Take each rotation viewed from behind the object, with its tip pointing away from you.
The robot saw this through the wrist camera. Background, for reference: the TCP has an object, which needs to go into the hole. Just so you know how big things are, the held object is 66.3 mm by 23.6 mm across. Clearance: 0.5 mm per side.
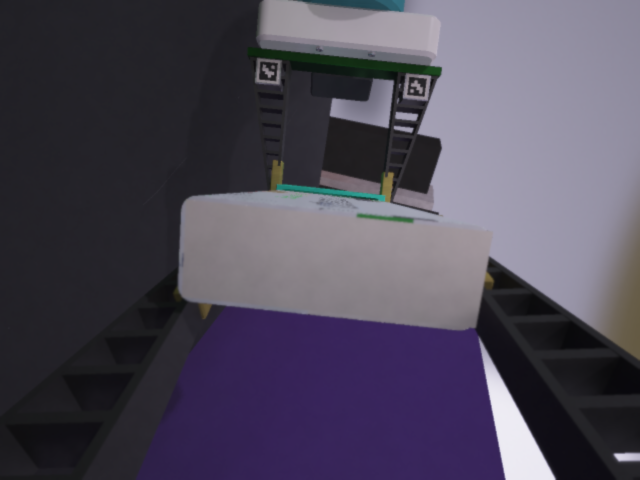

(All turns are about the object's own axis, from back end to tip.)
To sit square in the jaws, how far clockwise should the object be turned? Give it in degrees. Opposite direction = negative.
-9
